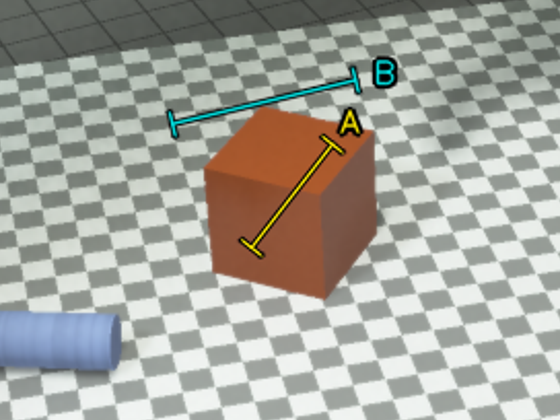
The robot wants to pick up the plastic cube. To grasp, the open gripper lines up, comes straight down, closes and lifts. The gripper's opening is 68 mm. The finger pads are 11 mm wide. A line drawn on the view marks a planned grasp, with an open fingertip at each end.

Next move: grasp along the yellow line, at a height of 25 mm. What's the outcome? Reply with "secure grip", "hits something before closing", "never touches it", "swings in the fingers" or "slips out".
secure grip
